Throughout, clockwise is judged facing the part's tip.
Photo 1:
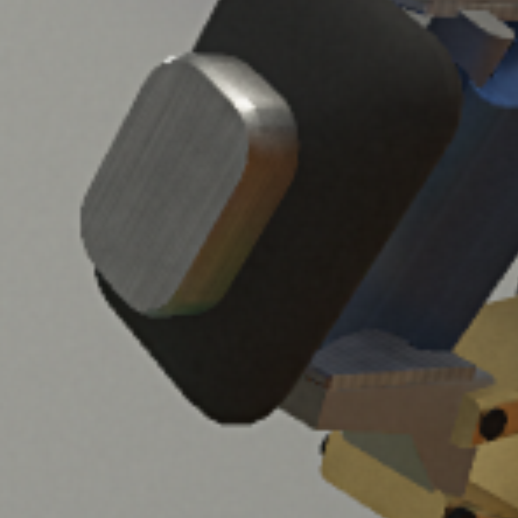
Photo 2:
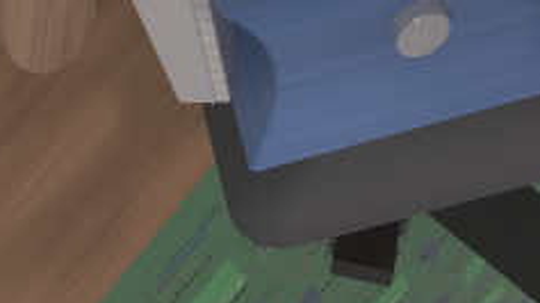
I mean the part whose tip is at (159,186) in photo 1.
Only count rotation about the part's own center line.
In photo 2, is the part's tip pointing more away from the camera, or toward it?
away
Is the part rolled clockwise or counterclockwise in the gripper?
clockwise
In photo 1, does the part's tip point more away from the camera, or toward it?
toward
